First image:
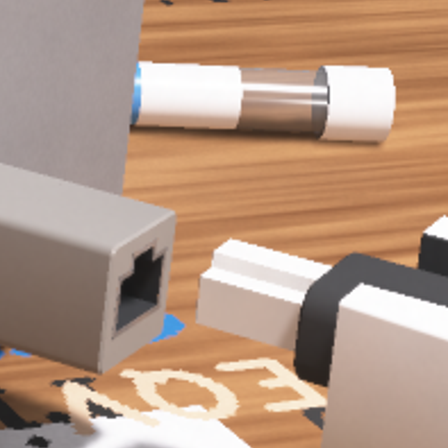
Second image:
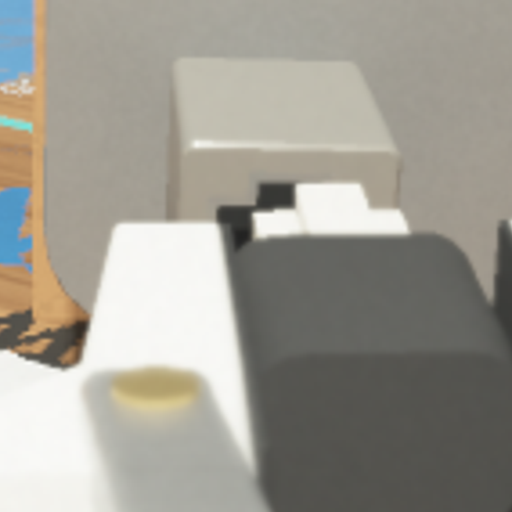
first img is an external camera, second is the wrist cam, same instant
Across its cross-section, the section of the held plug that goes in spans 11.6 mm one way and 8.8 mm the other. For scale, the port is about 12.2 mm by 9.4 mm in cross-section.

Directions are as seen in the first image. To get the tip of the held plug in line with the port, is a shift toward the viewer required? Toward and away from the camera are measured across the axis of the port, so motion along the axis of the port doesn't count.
Yes

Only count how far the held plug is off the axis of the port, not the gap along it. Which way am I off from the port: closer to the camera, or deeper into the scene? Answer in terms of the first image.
Deeper into the scene.

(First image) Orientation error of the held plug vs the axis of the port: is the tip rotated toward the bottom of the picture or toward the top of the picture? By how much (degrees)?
0°

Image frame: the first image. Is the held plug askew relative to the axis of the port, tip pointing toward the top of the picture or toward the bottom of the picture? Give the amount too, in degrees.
0°

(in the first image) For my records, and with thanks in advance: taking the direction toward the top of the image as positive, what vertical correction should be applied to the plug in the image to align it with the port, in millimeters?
-3.8 mm

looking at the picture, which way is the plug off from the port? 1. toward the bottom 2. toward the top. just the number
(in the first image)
2

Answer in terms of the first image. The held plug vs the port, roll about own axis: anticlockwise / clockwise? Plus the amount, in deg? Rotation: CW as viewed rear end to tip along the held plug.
2° anticlockwise
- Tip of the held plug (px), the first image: (216, 284)
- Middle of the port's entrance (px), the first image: (139, 292)
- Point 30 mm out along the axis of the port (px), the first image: (353, 354)
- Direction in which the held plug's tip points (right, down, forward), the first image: [-0.87, -0.27, 0.41]
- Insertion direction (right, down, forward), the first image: [-0.87, -0.27, 0.41]
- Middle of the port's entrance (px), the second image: (286, 247)
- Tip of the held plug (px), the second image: (325, 249)
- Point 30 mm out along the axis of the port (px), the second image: (321, 387)
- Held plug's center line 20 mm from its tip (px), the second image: (353, 343)
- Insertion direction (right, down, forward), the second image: [-0.02, -0.43, 0.90]
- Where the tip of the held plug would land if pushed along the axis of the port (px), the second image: (313, 211)
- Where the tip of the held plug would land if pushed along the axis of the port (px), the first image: (149, 265)
